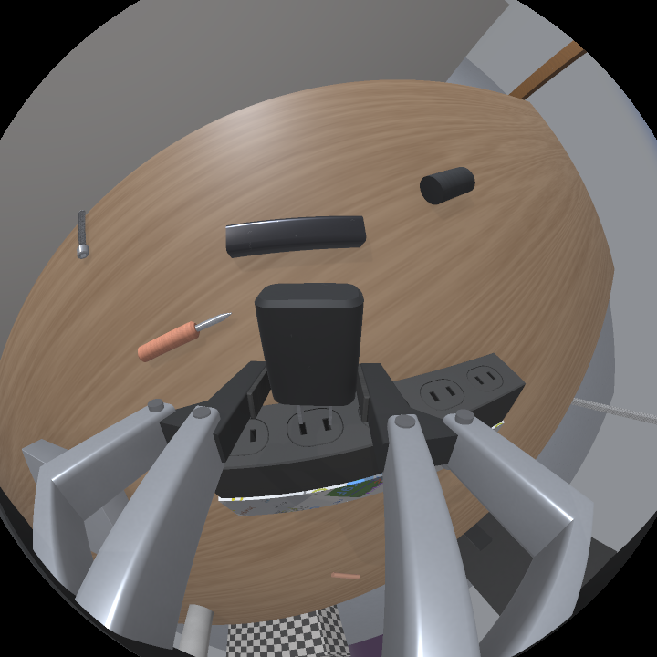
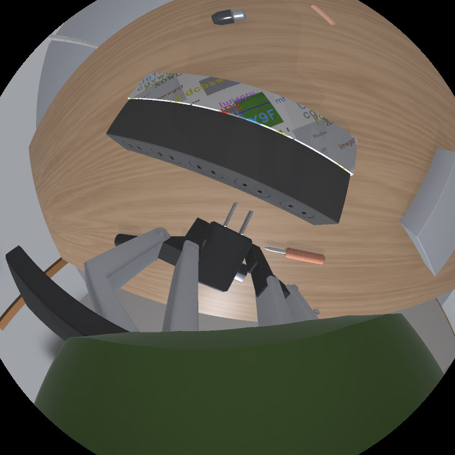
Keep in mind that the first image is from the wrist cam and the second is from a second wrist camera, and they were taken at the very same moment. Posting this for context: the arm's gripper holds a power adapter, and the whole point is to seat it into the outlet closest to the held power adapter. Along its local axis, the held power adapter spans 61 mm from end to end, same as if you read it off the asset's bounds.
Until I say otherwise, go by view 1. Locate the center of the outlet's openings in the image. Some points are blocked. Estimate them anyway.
(314, 426)
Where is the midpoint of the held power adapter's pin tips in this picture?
(315, 419)
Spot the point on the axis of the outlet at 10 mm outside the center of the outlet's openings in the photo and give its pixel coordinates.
(313, 415)
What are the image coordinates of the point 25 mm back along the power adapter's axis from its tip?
(313, 380)
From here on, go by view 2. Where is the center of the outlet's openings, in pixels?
(252, 188)
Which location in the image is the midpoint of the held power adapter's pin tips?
(243, 206)
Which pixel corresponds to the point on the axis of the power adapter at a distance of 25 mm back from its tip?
(228, 239)
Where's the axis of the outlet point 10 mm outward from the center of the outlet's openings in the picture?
(247, 200)
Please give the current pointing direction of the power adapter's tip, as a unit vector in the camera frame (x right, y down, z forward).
[0.44, -0.90, 0.00]
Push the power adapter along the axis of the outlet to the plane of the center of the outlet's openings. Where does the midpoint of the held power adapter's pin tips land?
(253, 185)
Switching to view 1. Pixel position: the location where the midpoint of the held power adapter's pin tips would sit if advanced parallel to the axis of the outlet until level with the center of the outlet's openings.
(318, 439)
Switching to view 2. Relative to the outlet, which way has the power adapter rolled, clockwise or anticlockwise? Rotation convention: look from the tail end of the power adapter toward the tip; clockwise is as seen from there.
Clockwise
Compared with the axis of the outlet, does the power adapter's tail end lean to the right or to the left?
Left
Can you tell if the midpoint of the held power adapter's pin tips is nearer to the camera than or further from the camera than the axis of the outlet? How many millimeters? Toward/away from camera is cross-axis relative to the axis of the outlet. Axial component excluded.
8 mm nearer
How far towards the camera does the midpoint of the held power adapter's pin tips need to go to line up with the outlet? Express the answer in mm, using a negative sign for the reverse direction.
-8
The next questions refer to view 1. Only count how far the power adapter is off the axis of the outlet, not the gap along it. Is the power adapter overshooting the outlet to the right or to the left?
right
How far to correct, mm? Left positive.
1 mm
